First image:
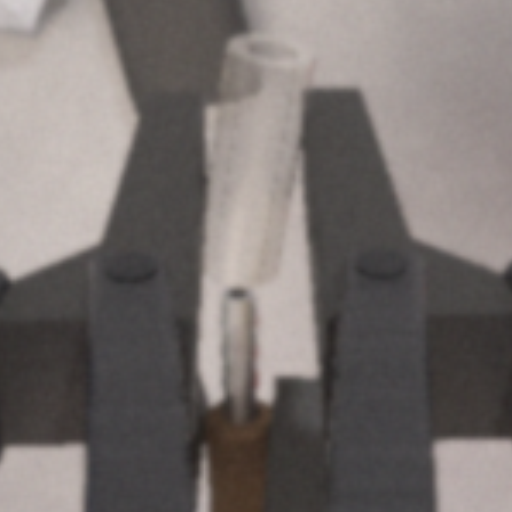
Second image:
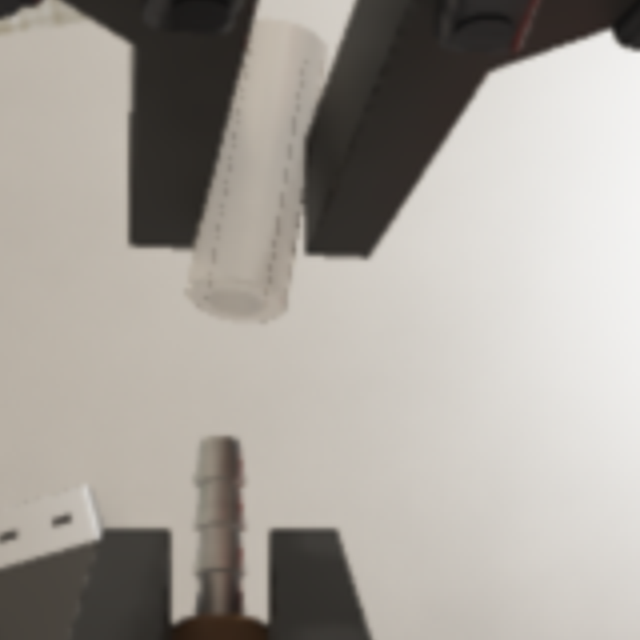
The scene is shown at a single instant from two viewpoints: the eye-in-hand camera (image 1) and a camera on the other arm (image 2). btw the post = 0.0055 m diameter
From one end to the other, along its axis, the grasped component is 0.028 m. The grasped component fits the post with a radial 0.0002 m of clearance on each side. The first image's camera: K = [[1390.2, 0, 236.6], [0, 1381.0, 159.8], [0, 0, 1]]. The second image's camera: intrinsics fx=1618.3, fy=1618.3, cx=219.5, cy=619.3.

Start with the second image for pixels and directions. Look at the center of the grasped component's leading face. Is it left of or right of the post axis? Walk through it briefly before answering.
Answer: Leading end at (235, 302), post at (219, 442)
Gap along the axis ≈ 10.6 mm
Pushed straight on, it lands at (235, 405)
Its miss has a component of 16.0 px right
Scale that way ≈ 9.96 px/mm
Offset = 16.0 / 9.96 = 1.6 mm
Final answer: right
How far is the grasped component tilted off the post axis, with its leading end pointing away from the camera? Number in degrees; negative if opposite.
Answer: -2
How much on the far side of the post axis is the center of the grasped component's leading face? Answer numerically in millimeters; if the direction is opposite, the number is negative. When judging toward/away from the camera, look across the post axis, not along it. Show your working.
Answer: The second image: leading end at (235, 302), post at (219, 442)
The first image: leading end at (236, 268), post at (238, 293)
Let g be the gap along the axis, d the offset away from the second image's camera, and s the offset to the right in the second image
s ≈ 1.6 mm
In the second image it looks 13.6 mm out along the axis: 0.95 g - 0.3 d = 13.6
In the first image it looks 3.1 mm out along the axis: 0.86 g + 0.5 d - 0.07 s = 3.1
Solving: g = 10.6 mm, d = -11.8 mm
Final answer: -11.8
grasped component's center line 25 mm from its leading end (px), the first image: (267, 76)
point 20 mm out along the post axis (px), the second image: (219, 261)
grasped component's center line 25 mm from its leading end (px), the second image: (273, 75)
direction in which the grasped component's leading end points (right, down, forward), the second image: [-0.16, 0.96, -0.22]
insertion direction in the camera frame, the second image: [0.00, 0.98, -0.19]
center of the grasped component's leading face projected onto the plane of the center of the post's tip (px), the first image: (238, 342)
